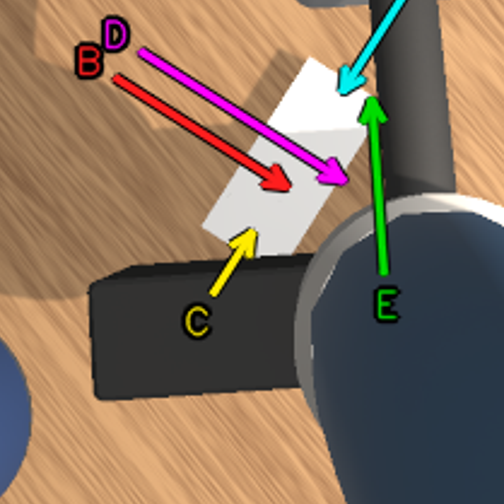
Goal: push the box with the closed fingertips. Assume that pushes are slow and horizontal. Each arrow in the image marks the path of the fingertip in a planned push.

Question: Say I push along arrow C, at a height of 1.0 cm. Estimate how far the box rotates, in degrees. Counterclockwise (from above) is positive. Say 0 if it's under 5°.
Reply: 0
